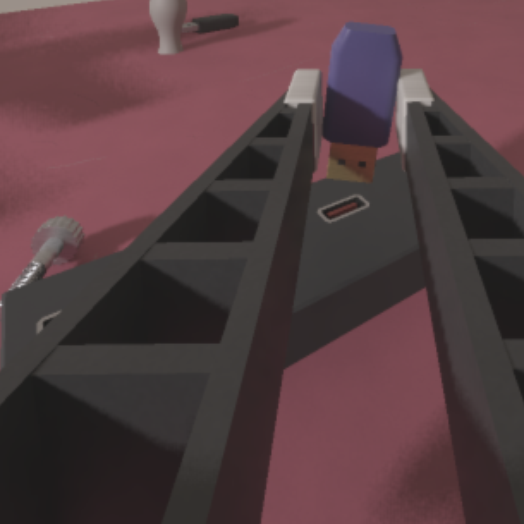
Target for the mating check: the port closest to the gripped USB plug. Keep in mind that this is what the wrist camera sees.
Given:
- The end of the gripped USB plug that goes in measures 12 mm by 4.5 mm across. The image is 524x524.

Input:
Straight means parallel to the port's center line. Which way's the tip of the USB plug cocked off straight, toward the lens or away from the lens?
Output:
Away
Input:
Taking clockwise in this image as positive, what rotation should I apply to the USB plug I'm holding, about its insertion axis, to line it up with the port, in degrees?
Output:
-35°
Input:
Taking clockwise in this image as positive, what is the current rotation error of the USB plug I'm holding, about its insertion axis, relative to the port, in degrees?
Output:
+35°
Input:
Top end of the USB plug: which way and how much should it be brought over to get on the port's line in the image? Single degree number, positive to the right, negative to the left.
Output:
-6°
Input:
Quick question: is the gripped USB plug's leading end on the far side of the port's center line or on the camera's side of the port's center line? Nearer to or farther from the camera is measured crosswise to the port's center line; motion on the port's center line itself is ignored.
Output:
camera's side
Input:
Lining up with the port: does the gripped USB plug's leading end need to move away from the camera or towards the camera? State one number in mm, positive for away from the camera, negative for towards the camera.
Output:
7.5
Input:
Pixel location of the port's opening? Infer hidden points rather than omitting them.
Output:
[343, 208]
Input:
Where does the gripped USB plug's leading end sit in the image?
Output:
[349, 175]
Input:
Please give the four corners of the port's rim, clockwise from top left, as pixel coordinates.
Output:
[320, 211], [357, 196], [367, 205], [329, 220]
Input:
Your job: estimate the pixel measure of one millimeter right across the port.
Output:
3.5
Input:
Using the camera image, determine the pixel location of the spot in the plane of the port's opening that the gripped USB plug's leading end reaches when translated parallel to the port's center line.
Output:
[349, 225]
